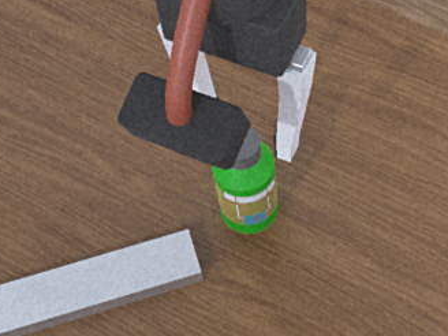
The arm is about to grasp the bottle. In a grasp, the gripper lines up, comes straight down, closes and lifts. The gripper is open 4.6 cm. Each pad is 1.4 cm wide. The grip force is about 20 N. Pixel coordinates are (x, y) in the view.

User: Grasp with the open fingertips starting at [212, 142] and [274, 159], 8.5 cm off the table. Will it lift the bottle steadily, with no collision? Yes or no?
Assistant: Yes
